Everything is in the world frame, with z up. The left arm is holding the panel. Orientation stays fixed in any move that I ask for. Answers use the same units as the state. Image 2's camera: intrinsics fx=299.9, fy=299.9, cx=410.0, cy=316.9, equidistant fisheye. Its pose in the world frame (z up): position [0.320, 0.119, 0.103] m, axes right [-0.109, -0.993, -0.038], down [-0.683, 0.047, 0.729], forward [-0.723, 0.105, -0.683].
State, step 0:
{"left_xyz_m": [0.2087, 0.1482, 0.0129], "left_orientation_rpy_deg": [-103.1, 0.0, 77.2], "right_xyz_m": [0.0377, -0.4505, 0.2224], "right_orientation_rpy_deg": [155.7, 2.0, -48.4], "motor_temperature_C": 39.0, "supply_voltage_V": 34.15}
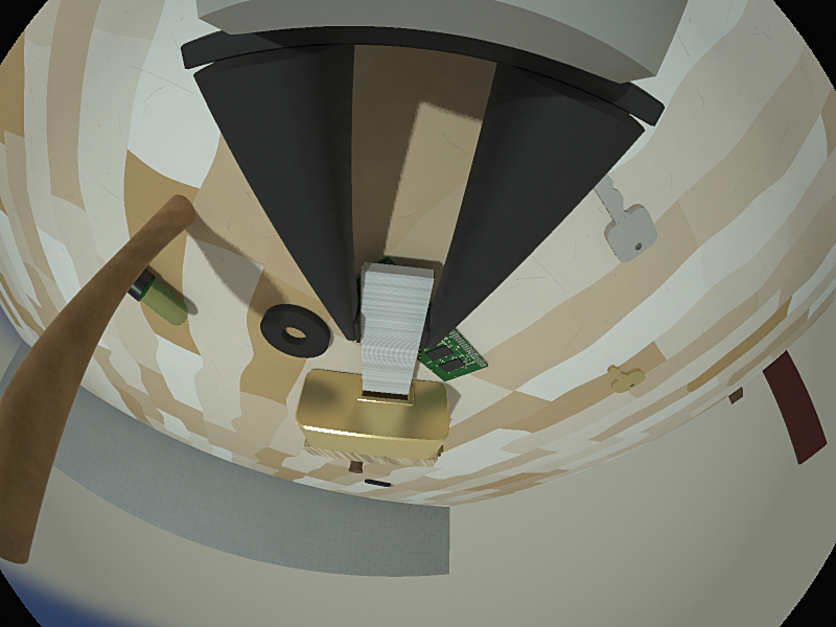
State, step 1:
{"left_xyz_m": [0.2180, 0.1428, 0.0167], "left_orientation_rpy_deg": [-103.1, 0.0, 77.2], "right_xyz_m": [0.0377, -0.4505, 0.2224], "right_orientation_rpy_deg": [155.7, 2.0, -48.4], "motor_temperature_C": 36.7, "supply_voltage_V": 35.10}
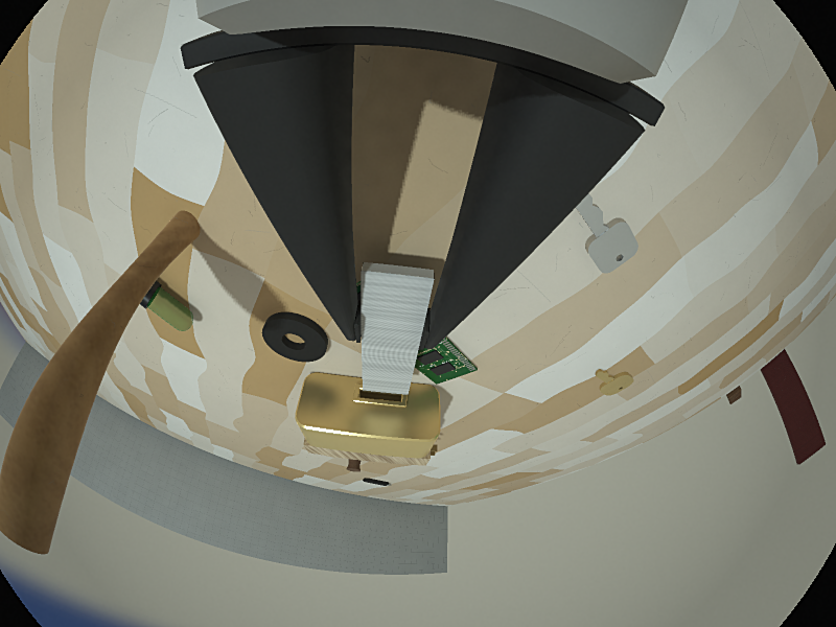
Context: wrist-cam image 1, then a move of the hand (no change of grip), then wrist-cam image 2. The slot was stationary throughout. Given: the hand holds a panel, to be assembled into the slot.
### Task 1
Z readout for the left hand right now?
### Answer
0.0167 m

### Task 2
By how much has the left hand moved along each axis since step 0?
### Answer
[0.0093, -0.0054, 0.0038]

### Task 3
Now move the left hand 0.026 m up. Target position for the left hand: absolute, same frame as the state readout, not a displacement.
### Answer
[0.2180, 0.1428, 0.0427]

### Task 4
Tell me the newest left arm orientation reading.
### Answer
[-103.1, 0.0, 77.2]
